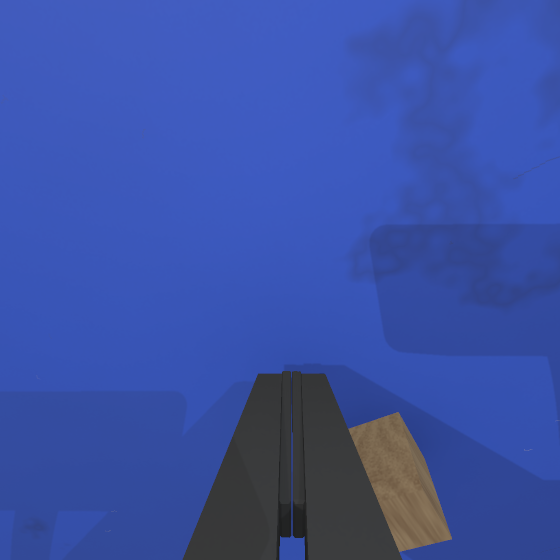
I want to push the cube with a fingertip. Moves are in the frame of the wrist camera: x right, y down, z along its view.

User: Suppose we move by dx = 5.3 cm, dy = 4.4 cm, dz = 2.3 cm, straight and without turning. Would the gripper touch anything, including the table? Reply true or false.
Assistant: true
